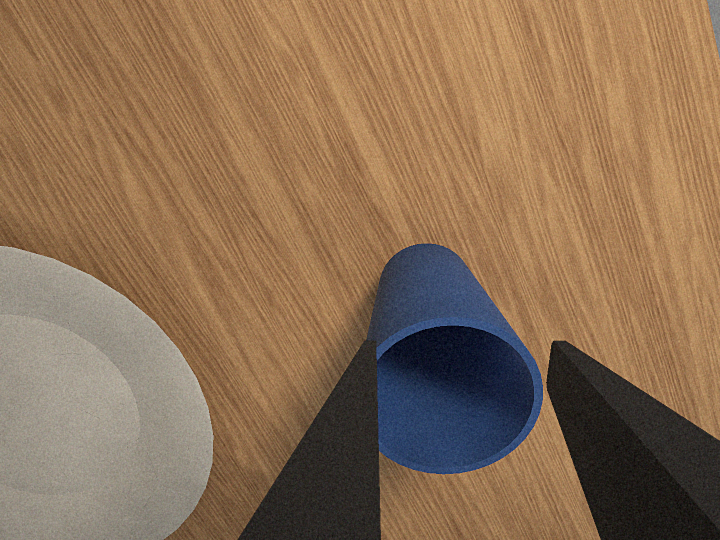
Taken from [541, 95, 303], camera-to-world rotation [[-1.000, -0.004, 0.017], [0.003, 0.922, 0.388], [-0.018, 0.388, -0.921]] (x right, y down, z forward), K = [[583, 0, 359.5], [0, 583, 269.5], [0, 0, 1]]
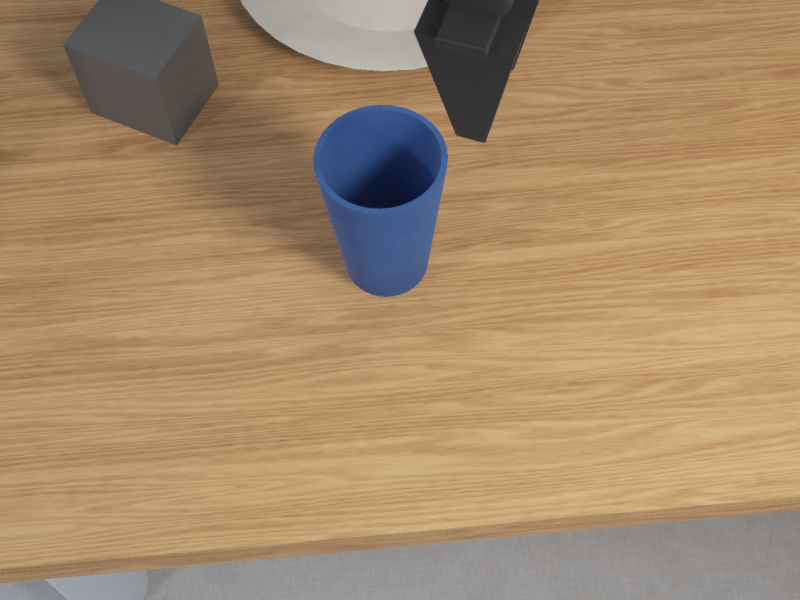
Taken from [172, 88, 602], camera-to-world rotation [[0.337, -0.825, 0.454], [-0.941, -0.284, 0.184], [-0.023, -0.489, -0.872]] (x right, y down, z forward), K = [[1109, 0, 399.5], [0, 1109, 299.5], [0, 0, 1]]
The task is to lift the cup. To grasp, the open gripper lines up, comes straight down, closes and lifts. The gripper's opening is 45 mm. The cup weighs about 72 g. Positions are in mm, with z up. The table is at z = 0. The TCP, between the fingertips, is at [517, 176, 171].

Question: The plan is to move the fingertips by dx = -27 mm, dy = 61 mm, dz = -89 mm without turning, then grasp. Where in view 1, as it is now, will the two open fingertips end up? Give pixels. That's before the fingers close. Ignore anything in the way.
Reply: [433, 374] and [535, 374]

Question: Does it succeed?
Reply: Yes.
